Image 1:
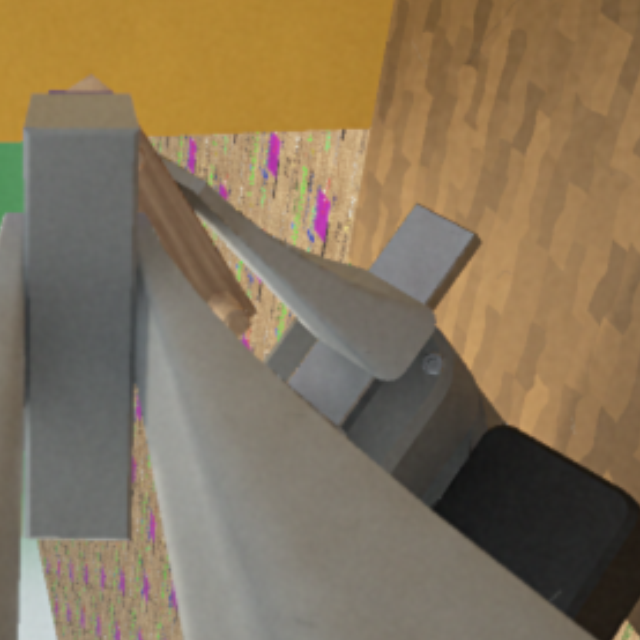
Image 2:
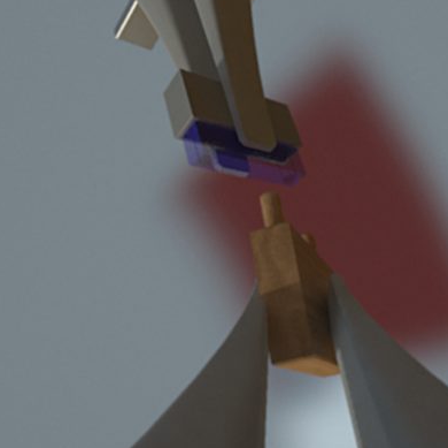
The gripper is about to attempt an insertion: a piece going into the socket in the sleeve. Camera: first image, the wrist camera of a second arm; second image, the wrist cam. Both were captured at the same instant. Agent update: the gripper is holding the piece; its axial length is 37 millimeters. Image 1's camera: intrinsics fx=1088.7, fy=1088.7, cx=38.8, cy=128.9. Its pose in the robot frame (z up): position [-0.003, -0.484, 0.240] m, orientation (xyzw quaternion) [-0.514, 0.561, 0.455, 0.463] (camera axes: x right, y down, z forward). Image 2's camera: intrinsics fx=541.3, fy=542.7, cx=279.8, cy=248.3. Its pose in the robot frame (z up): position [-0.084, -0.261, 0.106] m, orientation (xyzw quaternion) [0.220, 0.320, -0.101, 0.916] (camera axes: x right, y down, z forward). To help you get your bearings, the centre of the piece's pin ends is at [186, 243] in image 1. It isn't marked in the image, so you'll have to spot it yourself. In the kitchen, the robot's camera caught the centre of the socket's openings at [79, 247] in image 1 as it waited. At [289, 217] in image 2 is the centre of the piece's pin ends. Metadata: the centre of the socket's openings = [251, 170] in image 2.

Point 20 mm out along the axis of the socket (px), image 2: [270, 227]
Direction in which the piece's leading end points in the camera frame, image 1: [0.14, 0.20, -0.97]
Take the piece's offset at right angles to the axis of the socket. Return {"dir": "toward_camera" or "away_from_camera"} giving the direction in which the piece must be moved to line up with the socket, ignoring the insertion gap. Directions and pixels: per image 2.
{"dir": "away_from_camera"}
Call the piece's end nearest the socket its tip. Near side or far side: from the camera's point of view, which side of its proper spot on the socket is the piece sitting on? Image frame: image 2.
Near side
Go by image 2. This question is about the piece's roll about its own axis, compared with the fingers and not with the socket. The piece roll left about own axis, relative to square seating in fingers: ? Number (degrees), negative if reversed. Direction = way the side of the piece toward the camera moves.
17.6
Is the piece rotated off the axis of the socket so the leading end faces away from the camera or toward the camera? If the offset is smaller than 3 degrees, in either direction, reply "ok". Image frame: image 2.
Toward
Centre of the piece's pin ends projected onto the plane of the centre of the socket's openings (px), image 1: [209, 316]
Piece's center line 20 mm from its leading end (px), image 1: [154, 207]
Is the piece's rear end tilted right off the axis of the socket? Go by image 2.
No
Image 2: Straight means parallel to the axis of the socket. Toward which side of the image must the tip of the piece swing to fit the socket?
Left
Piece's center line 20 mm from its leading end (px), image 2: [304, 295]
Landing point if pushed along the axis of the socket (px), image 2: [259, 128]
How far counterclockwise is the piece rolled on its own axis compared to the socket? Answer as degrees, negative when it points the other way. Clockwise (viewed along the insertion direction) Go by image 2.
-32.7
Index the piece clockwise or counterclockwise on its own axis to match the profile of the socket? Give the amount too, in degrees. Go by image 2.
32.7 degrees counterclockwise
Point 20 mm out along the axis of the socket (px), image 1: [79, 202]
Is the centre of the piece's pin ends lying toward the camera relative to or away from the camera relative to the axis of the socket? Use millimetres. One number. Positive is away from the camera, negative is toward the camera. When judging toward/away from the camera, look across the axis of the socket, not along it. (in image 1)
11.3
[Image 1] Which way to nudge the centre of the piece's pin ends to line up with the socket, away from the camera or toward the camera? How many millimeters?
11.3 mm toward
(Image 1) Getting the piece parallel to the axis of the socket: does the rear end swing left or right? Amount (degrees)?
9.7 degrees right
